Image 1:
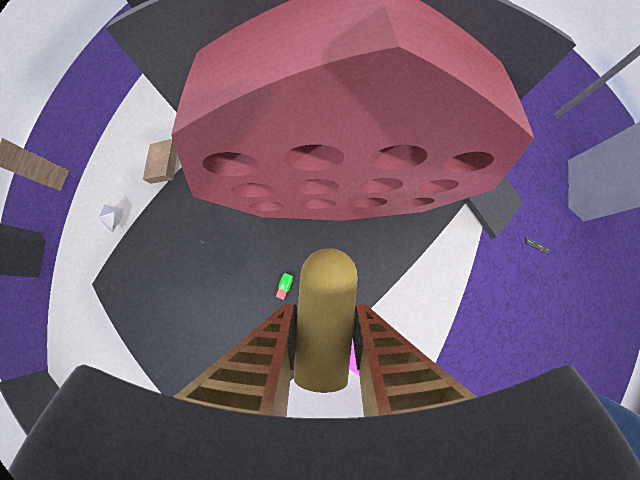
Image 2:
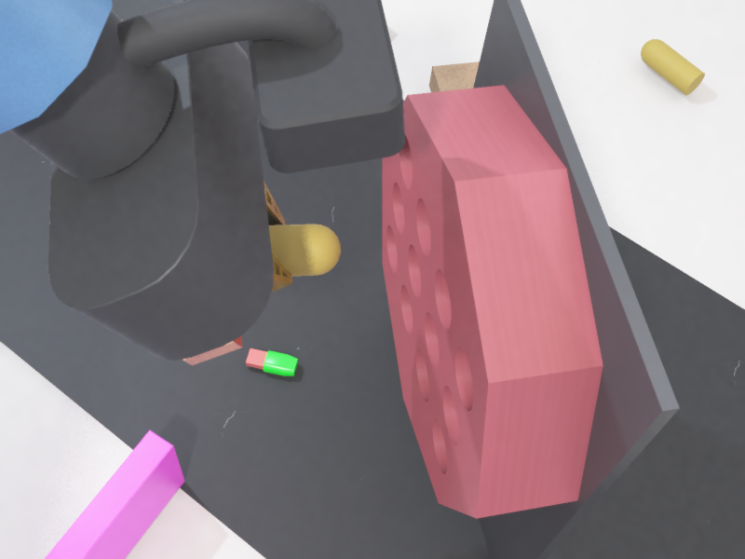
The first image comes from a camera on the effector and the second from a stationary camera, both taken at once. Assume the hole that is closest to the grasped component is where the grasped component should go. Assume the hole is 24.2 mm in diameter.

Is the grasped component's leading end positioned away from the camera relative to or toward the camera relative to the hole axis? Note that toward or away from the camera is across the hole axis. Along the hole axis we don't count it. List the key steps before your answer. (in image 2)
Image 2: tip at (340, 248), hole at (423, 227)
Image 1: tip at (330, 248), hole at (313, 159)
Let g be the gap along the axis, d the offset away from image 2's camera, and s the offset downward in image 2
s ≈ 4.5 mm
In image 2 it looks 34.2 mm out along the axis: 0.98 g + 0.22 d = 34.2
In image 1 it looks 5.3 mm across the axis (right is positive): -0.51 d + 0.86 s = 5.3
Solving: g = 35.5 mm, d = -2.8 mm
=> toward
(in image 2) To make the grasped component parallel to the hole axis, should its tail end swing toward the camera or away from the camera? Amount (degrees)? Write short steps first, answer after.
If it were straight, the grasped component would be seen about 83° from end-on
It's seen about 87° from end-on
Its tail end leans 87 - 83 = 4° away from the camera, so its tip points toward the camera
=> 4° toward
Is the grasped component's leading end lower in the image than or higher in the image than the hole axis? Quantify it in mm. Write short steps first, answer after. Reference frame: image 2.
Tip at (340, 248), hole at (423, 227)
Gap along the axis ≈ 35.7 mm
Pushed straight in, it lands at (426, 238)
Its miss has a component of 10.9 px down in the image
Scale that way ≈ 2.44 px/mm
Offset = 10.9 / 2.44 = 4.5 mm
=> 4.5 mm lower
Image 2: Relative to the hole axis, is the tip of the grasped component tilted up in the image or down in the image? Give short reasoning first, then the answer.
Tip at (340, 248)
20 mm back along its center line: (290, 250)
If it were straight, that would be at (290, 255)
The difference has a component of 4.6 px up in the image
At about 2.5 px/mm, that's 4.6 / 2.5 = 1.8 mm
Its tail end leans asin(1.8 / 20) = 5° that way, so its tip points down in the image
=> down
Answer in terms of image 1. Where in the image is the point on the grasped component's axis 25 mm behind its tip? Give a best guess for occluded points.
(325, 316)
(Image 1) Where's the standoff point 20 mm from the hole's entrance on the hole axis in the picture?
(315, 207)
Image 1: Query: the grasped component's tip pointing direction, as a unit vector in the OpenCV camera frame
[0.08, -0.99, 0.12]
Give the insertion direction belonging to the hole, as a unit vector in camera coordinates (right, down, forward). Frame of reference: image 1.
[-0.04, -0.99, 0.13]
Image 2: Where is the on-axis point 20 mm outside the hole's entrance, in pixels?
(375, 233)
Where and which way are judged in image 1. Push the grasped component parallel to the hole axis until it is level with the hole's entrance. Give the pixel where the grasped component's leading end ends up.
(327, 158)
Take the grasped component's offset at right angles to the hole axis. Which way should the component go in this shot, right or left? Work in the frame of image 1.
It should go left.
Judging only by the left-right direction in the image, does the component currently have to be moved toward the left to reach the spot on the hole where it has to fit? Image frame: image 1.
Yes
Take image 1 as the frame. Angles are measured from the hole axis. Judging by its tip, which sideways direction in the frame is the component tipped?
Right
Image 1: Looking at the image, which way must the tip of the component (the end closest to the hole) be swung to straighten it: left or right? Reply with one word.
left
